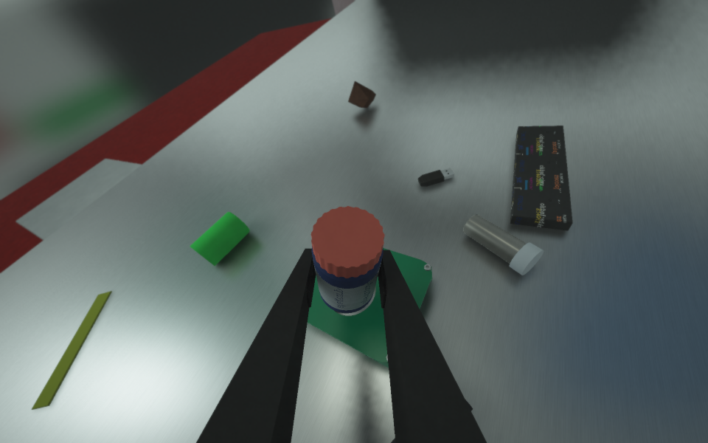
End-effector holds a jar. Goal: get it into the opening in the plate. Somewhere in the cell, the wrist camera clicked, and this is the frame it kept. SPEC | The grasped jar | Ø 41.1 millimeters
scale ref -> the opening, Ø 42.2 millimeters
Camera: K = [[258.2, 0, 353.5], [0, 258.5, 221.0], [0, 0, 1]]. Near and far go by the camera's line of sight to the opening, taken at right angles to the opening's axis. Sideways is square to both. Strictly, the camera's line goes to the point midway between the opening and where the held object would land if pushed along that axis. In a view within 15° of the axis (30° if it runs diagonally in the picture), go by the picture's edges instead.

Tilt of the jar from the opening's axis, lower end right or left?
Left

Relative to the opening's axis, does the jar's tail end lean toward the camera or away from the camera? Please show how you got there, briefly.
Lower end at [346, 286]
50 mm back along its center line: [347, 253]
If it were straight, that would be at [324, 249]
The difference has a component of 13.2 px toward the camera
At about 1.3 px/mm, that's 13.2 / 1.3 = 10.2 mm
Its tail end leans asin(10.2 / 50) = 12° that way, so its lower end points away from the camera
Final answer: Toward

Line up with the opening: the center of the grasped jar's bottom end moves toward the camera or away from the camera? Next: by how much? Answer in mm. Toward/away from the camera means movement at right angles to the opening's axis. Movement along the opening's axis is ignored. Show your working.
Lower end at [346, 286], opening at [350, 290]
Gap along the axis ≈ 21.5 mm
Pushed straight in, it lands at [354, 298]
Its miss has a component of 8.4 px toward the camera
Scale that way ≈ 1.1 px/mm
Offset = 8.4 / 1.1 = 7.6 mm
Final answer: Away, 7.6 mm
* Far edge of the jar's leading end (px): [336, 266]
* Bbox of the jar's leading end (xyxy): [322, 264, 371, 311]
